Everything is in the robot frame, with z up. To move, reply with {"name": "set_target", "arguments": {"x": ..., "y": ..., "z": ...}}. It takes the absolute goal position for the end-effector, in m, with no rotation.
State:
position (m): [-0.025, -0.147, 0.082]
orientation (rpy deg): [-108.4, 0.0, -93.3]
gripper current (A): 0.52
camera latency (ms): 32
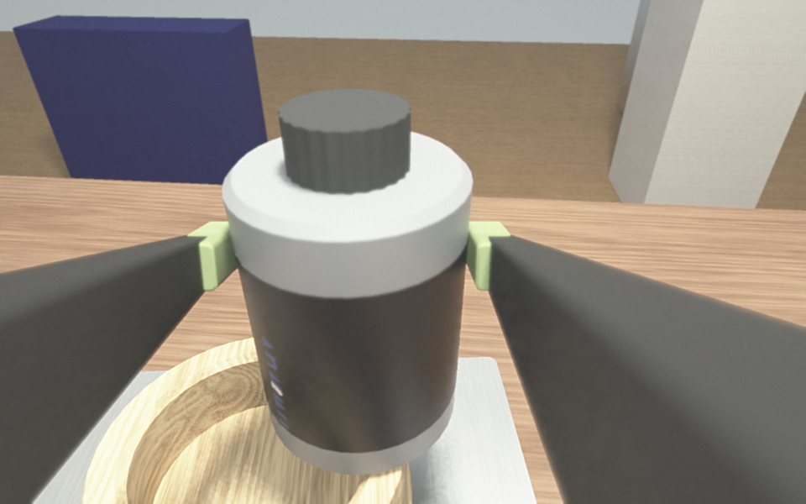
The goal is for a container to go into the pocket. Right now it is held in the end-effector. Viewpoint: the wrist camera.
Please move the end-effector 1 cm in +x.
{"name": "set_target", "arguments": {"x": -0.015, "y": -0.147, "z": 0.082}}
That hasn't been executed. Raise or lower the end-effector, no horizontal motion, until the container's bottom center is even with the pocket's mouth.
{"name": "set_target", "arguments": {"x": -0.025, "y": -0.147, "z": 0.082}}
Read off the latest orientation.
[-108.4, 0.0, -93.3]
